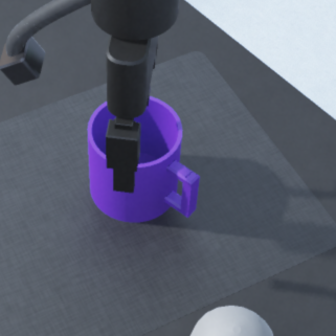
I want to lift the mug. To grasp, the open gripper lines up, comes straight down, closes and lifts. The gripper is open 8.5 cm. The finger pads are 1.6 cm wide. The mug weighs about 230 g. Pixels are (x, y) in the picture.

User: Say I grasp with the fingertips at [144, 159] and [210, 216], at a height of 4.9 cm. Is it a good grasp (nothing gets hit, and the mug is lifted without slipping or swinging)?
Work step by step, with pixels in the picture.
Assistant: Way in: clear.
The fingers overlap it by 3.7 cm from their tips.
Width at the pads: 3.3 cm
Once gripped, the pads press on it about 10° from head-on.
Weight: about 230 g
Center of mass: [138, 166], 4.5 cm horizontally from the middle of where it's gripped
The pads can hold that.
Answer: Yes
